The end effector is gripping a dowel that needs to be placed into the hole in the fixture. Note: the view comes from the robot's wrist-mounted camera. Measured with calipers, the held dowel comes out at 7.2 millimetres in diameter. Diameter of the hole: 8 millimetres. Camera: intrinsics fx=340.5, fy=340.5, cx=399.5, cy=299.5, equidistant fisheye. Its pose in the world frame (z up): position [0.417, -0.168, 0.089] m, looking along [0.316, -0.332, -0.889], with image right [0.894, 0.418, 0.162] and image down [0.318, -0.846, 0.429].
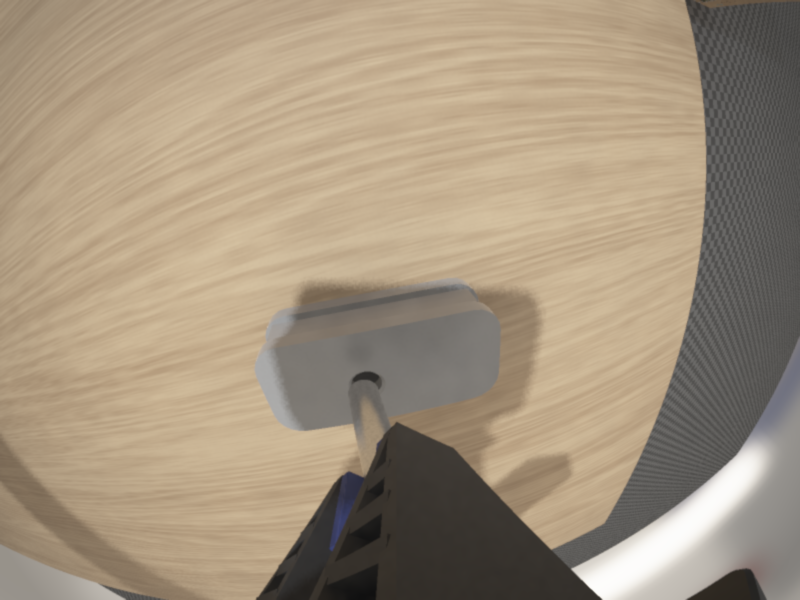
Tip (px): (363, 393)
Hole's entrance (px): (367, 385)
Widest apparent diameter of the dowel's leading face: 31 px
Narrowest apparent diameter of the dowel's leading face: 26 px
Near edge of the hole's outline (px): (365, 373)
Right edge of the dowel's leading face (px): (378, 390)
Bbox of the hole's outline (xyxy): [351, 373, 382, 396]
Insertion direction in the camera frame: [-0.16, -0.43, 0.89]
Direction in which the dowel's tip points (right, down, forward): [-0.22, -0.27, 0.94]
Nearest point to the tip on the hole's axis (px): (369, 405)
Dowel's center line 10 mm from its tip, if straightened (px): (367, 424)
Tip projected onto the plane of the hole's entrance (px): (361, 373)

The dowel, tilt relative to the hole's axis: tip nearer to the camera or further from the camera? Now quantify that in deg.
9 deg further

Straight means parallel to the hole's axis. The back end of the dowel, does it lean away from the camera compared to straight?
No

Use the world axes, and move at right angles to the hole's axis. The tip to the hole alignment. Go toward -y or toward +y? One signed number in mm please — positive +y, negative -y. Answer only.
-3.2

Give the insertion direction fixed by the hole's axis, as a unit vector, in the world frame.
[0.00, 0.00, -1.00]

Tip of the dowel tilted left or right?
Left

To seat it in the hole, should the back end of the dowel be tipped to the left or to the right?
left

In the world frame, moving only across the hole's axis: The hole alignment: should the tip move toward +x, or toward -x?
+x

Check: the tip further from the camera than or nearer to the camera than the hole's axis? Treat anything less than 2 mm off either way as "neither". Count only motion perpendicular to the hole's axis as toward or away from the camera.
Nearer

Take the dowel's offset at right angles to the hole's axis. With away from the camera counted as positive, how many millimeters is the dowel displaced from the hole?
-4.2 mm

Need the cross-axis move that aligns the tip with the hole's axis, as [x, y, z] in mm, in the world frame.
[2.9, -3.2, 0.0]
